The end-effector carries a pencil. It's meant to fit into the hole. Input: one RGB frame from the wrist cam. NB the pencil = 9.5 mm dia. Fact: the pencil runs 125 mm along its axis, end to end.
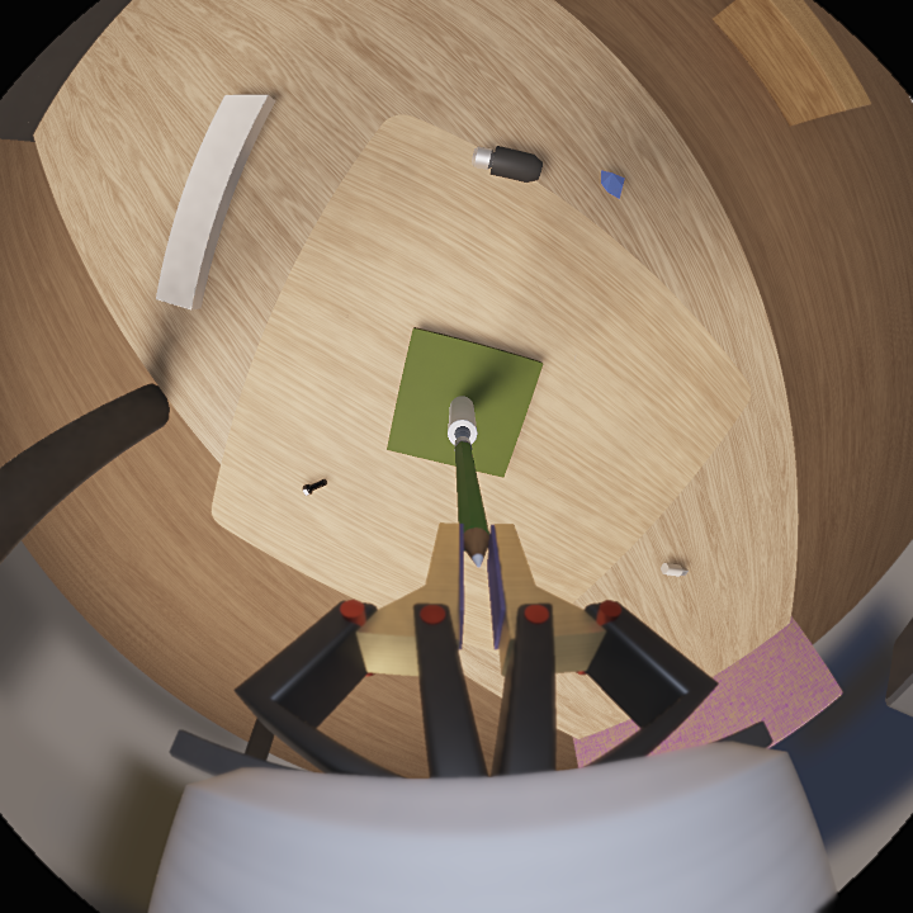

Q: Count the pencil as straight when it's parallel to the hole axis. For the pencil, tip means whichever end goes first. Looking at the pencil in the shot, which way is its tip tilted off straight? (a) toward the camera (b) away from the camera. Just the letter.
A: b
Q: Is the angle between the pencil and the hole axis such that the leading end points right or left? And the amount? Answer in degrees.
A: left, 1°
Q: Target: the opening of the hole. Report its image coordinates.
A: [462, 433]
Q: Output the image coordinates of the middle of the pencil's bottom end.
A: [462, 443]
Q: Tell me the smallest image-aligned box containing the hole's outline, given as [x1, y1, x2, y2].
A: [454, 426, 470, 441]
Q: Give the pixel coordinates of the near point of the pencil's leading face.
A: [462, 437]
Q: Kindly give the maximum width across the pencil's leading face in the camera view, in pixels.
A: 13 px
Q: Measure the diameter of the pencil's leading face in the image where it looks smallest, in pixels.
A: 13 px
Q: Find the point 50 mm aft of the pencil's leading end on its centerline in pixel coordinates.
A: [466, 471]
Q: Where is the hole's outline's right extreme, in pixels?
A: [470, 433]
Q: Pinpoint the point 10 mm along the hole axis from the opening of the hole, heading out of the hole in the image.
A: [462, 440]
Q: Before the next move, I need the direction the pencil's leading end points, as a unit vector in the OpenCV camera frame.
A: [-0.02, -0.27, 0.96]
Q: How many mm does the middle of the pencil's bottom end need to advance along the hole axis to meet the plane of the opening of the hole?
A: 15.1 mm
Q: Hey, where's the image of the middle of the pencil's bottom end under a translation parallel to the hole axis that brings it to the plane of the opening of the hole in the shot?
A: [462, 434]
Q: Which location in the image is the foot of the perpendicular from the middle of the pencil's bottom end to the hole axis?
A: [462, 443]
